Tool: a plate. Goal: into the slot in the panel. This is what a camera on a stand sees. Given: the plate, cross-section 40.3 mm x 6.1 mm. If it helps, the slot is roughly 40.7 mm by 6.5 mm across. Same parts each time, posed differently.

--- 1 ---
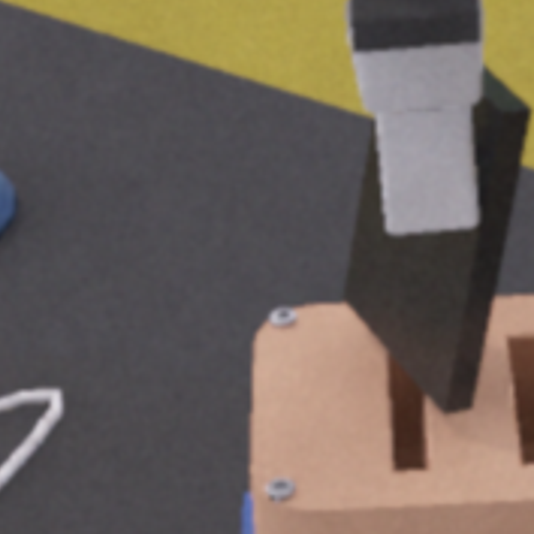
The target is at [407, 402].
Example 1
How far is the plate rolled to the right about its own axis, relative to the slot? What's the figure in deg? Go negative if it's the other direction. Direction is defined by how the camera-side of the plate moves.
27
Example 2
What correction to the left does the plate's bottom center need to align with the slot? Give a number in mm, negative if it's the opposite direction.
-0.2
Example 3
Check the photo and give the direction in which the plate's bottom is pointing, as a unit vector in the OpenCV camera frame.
[-0.18, 0.89, 0.42]

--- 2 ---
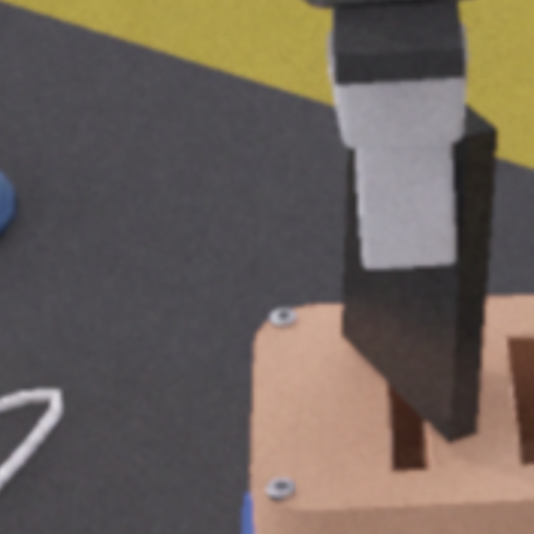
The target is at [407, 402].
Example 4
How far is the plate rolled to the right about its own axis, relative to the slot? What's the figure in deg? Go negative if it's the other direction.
28
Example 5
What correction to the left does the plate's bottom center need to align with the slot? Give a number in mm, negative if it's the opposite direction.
0.0
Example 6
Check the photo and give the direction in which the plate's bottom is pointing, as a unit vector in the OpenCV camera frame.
[-0.07, 0.90, 0.43]

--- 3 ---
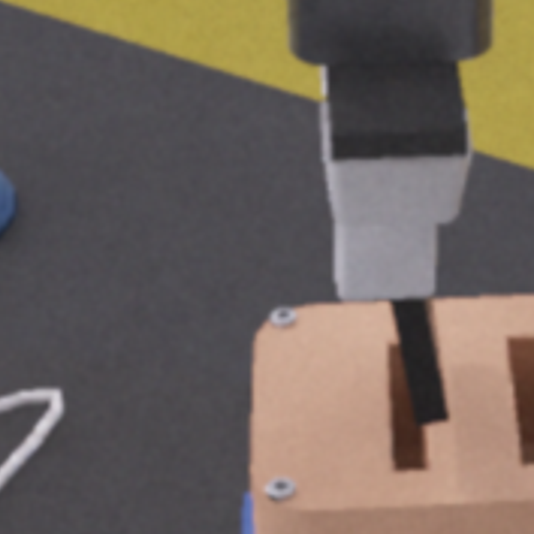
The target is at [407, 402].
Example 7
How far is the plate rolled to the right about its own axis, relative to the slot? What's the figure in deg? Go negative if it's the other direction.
2
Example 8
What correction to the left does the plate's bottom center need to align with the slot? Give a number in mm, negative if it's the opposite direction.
3.2
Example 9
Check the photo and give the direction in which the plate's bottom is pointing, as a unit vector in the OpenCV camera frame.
[0.13, 0.83, 0.54]

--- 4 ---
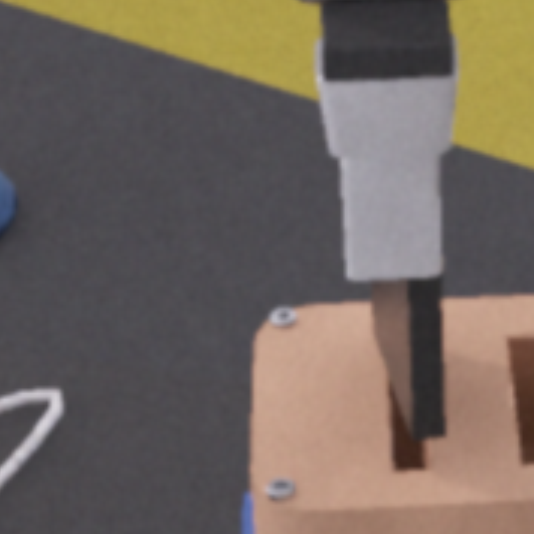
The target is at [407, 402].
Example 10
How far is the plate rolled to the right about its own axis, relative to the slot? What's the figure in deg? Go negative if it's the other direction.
9
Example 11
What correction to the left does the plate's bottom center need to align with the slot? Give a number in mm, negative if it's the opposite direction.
0.2
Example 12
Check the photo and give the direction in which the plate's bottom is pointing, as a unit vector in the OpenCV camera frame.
[0.01, 0.92, 0.39]

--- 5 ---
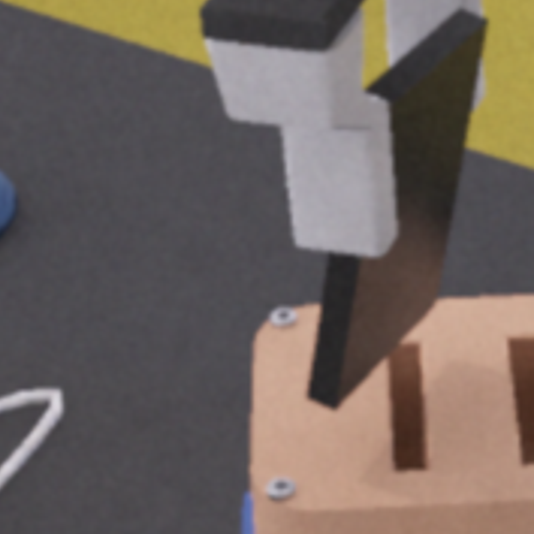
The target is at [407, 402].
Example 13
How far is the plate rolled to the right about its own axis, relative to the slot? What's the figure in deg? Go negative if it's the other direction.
-29
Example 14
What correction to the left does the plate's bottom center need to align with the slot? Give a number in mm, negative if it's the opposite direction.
-6.2
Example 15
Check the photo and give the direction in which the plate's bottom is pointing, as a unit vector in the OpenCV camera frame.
[-0.18, 0.87, 0.47]
